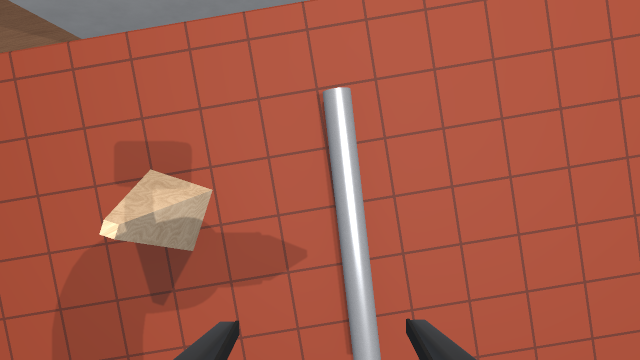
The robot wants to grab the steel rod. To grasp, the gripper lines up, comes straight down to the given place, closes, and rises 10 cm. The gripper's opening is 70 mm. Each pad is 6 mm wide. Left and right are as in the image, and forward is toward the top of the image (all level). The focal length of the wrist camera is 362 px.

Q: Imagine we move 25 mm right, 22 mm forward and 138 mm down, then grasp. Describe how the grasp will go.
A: It's held firmly, and lifts cleanly.

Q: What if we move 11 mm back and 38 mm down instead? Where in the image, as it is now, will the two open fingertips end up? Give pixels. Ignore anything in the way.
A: (255, 316) and (388, 315)

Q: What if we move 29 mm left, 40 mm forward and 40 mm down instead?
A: (200, 218) and (333, 217)

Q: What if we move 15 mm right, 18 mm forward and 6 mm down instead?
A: (275, 281) and (436, 279)

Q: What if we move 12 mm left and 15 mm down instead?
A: (221, 312) and (373, 311)

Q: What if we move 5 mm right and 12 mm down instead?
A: (257, 315) and (411, 313)
